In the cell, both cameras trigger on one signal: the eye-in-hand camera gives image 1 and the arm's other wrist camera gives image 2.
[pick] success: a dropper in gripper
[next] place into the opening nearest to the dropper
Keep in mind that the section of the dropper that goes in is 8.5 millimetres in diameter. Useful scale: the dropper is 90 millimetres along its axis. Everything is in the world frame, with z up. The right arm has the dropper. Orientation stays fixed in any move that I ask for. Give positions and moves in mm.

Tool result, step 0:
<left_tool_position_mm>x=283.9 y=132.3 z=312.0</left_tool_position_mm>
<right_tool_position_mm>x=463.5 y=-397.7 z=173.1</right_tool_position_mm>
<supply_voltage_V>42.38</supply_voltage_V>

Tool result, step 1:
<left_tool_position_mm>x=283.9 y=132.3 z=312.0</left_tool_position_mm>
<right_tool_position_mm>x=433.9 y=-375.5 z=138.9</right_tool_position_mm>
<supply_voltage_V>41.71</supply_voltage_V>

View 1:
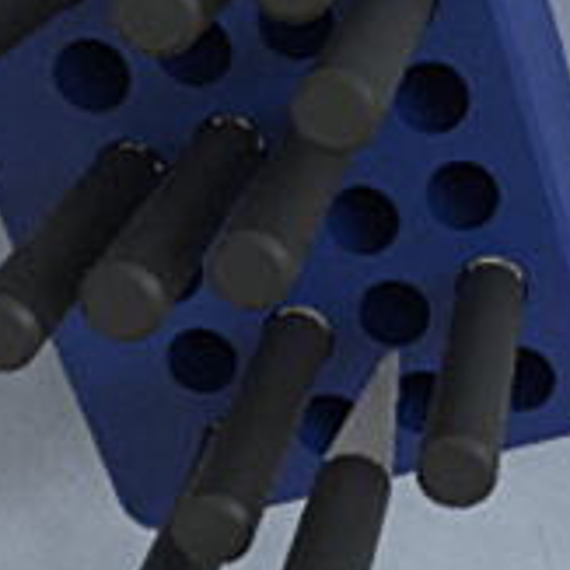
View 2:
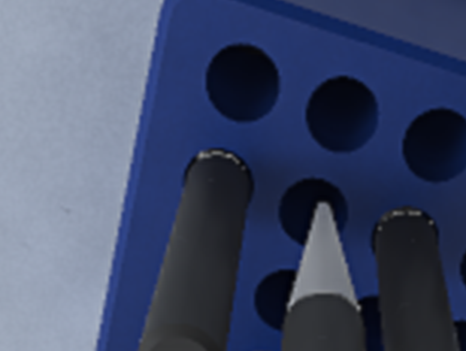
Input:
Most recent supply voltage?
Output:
41.71 V
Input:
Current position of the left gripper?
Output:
x=283.9 y=132.3 z=312.0
